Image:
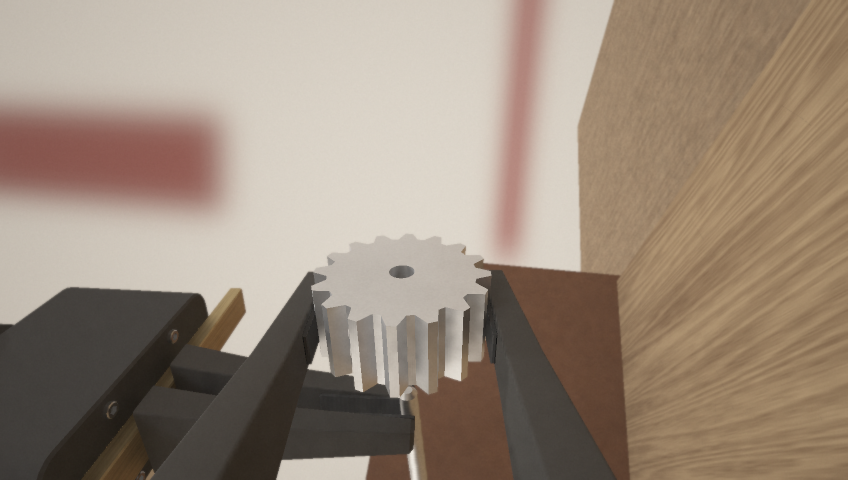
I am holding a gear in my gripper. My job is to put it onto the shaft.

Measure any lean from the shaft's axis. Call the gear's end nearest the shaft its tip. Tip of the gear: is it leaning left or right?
Left.

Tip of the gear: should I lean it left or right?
Right.

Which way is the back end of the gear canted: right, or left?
It's canted right.

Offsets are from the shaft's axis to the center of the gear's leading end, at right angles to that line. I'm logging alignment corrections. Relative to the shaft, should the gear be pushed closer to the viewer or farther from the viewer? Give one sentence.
It should be pushed farther from the viewer.

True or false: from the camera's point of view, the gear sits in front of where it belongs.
True

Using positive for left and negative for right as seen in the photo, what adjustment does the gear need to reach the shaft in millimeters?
+1 mm

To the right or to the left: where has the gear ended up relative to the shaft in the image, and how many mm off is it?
To the right, 1 mm
